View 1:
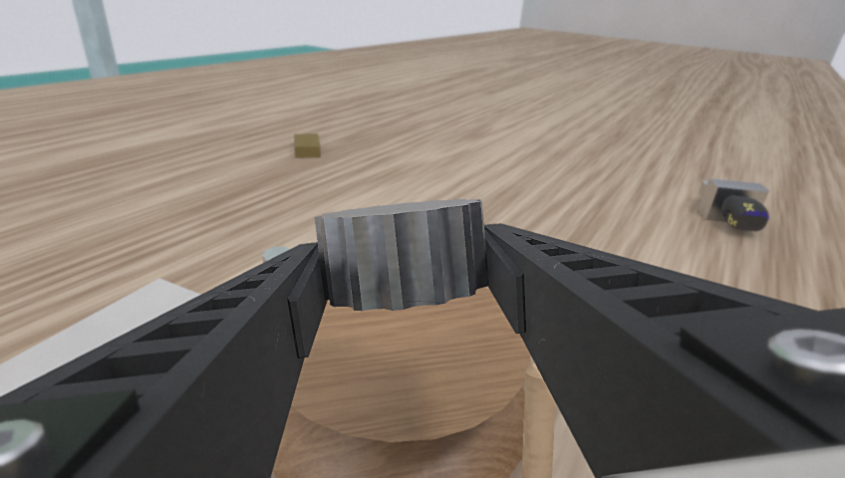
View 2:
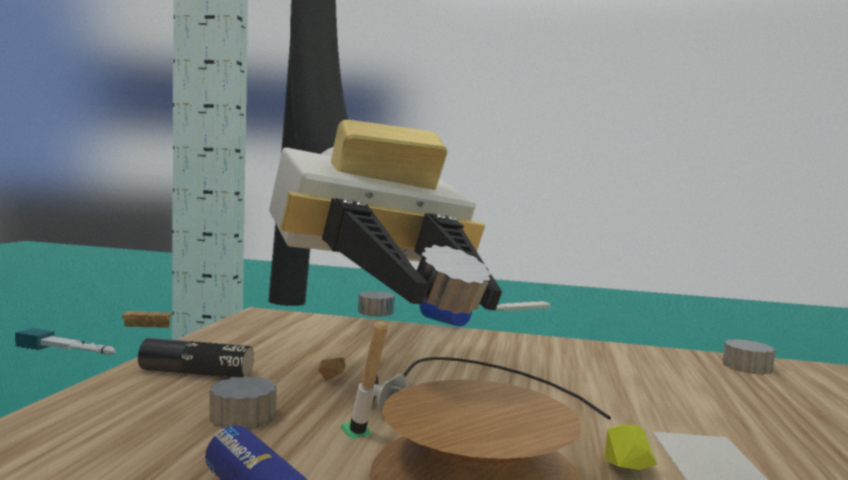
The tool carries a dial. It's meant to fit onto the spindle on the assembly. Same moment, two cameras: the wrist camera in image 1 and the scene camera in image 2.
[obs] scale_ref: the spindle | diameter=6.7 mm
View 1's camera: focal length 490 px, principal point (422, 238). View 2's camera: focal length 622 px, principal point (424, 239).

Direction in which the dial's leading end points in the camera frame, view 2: [-0.31, 0.87, 0.38]
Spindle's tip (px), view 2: (381, 323)

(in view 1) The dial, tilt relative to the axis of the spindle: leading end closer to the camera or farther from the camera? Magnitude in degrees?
1 deg closer

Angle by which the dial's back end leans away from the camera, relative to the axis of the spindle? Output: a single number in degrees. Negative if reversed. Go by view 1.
1
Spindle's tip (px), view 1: (541, 366)
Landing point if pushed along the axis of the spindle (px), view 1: (407, 366)
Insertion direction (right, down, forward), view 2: [-0.22, 0.90, 0.39]
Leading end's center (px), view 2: (445, 293)

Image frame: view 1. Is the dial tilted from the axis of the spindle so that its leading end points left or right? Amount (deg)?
6 deg right

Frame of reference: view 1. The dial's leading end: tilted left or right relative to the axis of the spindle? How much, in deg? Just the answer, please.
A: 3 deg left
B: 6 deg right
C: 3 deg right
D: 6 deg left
B
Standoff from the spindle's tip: 18 mm
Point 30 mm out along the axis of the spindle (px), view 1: (546, 232)
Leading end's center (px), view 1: (407, 287)
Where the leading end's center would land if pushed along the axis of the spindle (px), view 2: (437, 324)
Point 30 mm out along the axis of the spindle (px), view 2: (393, 269)

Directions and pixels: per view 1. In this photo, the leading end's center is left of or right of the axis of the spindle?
Left
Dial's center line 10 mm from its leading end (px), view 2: (452, 276)
